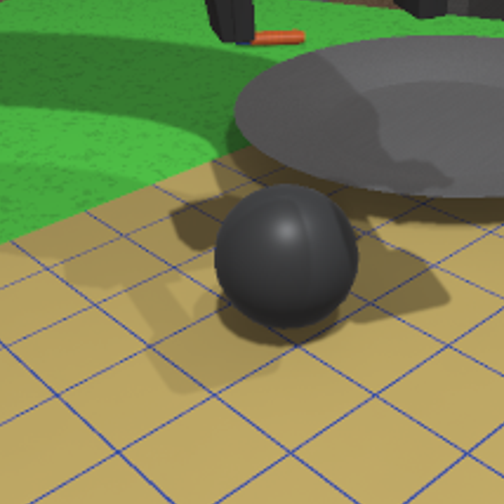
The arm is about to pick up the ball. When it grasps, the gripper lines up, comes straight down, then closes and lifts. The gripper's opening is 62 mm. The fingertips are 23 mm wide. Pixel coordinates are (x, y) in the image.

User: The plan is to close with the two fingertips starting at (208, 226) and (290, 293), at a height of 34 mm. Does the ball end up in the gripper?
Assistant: Yes.
